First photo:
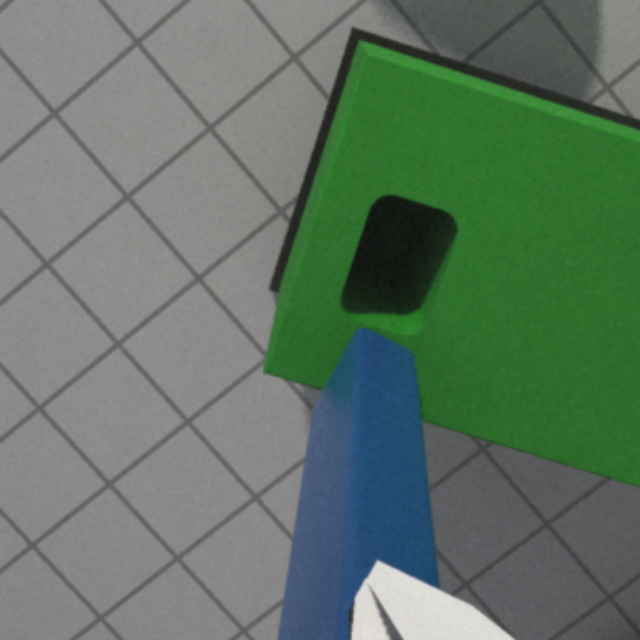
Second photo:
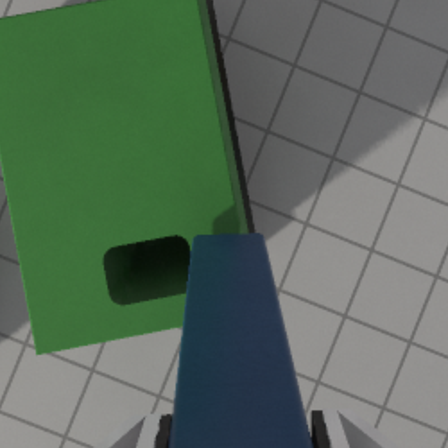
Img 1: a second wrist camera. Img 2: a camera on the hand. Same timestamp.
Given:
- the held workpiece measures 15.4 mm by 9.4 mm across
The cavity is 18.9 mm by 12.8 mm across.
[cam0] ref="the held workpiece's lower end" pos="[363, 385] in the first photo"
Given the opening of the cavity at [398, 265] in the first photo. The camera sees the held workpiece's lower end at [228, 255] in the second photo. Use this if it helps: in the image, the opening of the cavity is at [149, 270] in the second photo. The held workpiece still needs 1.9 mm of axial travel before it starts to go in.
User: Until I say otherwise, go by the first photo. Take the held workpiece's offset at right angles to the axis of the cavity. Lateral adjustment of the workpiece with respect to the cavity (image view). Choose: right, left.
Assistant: Right
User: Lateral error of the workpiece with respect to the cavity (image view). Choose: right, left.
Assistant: Left
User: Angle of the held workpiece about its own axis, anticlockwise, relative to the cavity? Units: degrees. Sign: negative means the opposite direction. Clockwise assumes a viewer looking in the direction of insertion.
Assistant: -10
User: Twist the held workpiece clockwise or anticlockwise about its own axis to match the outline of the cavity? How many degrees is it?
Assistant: Anticlockwise, 10 degrees
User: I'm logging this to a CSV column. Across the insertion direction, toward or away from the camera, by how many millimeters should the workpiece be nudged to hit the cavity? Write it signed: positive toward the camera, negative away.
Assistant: 16
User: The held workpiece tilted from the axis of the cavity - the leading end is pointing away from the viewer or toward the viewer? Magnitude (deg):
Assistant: 0 degrees
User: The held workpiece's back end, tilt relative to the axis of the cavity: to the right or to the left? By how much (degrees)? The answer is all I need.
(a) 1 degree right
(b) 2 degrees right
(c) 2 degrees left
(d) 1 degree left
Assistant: c
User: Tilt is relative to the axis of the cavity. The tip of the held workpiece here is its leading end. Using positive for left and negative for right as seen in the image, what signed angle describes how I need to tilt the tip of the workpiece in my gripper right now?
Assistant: 2°
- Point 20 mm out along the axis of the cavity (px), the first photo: [409, 309]
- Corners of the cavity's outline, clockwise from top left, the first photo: [376, 188], [464, 216], [420, 341], [334, 314]
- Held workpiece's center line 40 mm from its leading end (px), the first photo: [358, 542]
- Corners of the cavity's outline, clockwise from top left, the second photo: [100, 249], [187, 232], [197, 291], [111, 307]
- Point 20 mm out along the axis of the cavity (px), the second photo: [135, 306]
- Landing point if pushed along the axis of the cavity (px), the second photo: [229, 252]
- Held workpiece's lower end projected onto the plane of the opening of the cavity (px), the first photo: [362, 380]
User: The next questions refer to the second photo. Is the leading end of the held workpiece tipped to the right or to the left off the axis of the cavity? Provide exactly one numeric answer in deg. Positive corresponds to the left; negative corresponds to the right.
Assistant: 2
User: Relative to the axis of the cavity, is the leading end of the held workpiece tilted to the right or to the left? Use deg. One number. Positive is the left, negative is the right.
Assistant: 2
